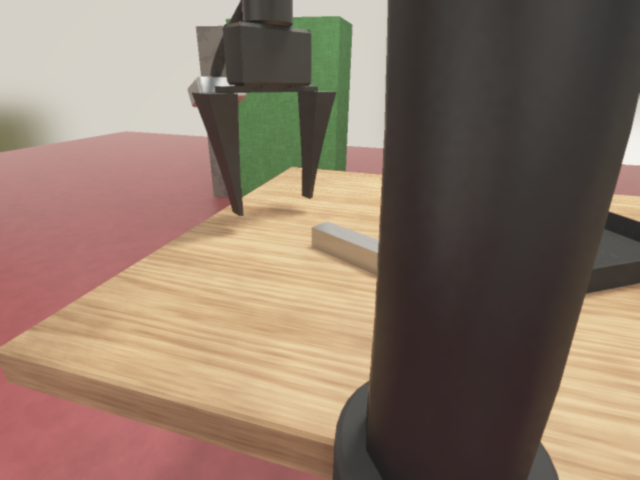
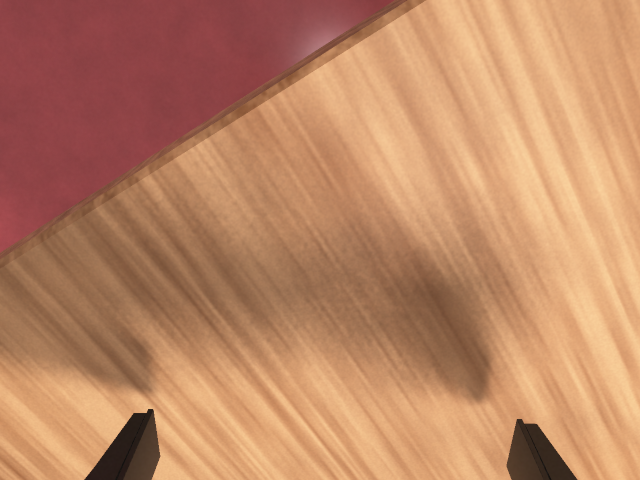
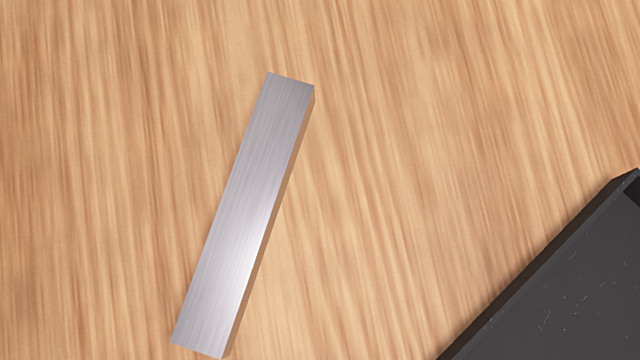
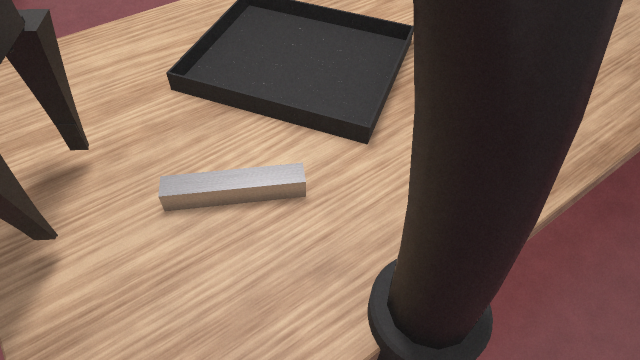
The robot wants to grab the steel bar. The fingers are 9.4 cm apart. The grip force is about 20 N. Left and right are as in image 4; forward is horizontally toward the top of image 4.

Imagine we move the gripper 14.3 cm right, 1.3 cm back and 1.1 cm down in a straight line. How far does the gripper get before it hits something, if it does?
All the way
